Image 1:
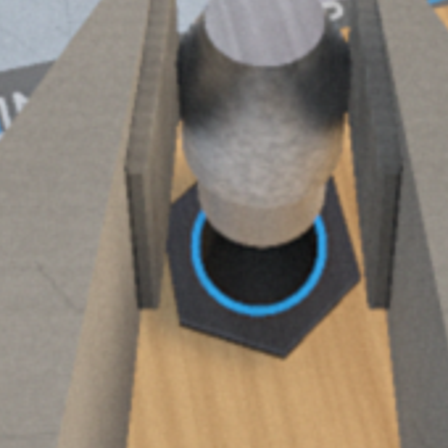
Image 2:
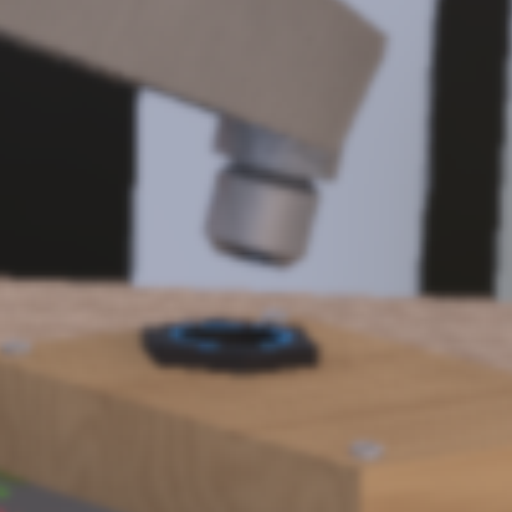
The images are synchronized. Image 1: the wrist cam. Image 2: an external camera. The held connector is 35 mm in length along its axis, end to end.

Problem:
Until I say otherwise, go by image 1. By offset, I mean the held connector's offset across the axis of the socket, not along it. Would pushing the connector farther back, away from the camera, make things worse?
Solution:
Yes
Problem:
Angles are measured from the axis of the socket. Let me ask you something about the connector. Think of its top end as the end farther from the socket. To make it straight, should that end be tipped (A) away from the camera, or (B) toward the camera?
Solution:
B
